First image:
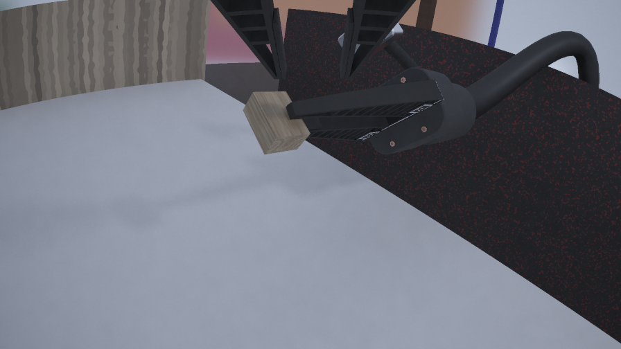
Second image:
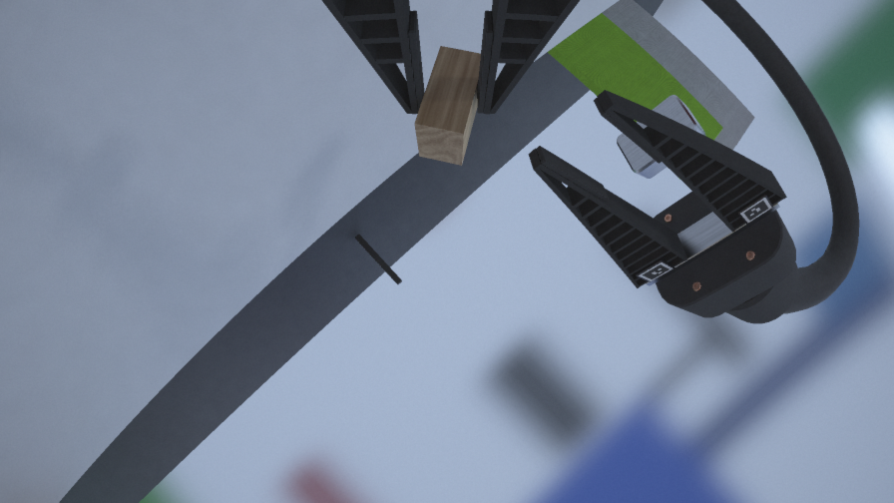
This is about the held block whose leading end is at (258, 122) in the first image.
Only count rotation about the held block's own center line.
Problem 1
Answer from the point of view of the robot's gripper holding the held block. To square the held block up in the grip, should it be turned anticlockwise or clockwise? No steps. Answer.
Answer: anticlockwise
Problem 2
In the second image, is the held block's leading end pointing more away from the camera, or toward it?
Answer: away
